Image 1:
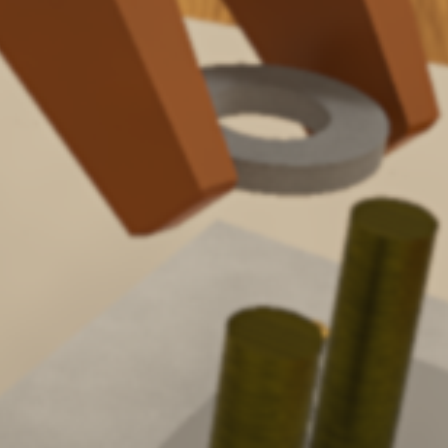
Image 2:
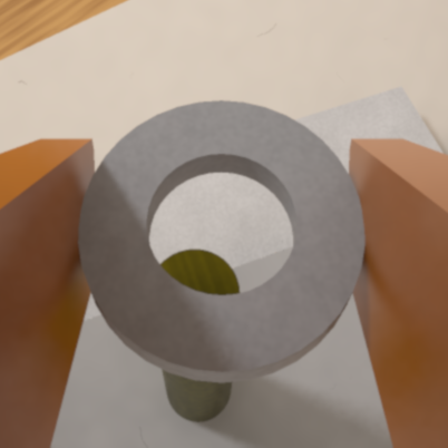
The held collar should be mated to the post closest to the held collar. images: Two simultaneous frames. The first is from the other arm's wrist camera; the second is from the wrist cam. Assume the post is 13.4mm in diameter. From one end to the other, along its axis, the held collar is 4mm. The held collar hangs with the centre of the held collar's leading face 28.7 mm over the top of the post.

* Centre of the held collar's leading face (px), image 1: (264, 141)
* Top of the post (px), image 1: (274, 332)
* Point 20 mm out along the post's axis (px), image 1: (295, 205)
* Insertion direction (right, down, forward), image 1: [-0.02, 0.89, 0.46]
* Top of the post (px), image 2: (193, 293)
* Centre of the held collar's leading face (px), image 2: (221, 237)
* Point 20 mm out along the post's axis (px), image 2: (190, 237)
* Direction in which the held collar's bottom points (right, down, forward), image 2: [-0.01, 0.61, 0.79]
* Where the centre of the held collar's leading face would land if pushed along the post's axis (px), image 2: (219, 319)
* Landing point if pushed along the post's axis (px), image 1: (236, 326)

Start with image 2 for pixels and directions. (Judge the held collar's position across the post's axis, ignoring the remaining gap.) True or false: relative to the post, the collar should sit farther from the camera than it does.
True

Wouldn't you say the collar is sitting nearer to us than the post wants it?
Yes
